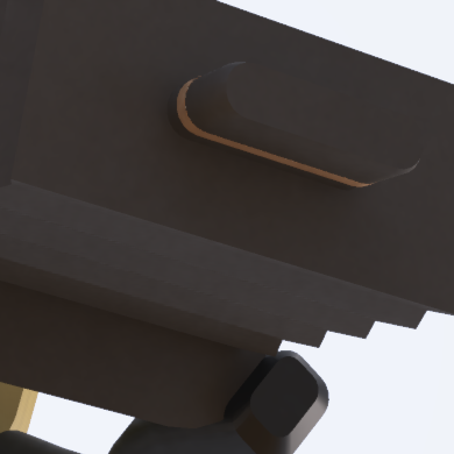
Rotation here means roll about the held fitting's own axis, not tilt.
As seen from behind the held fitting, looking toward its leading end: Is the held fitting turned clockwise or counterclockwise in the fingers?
Clockwise

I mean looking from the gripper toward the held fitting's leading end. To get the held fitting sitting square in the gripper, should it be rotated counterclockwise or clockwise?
Counterclockwise

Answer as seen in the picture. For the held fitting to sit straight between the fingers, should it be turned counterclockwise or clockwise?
Clockwise

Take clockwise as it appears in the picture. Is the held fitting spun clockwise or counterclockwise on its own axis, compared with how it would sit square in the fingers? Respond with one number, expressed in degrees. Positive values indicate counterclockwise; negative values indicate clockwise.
+31
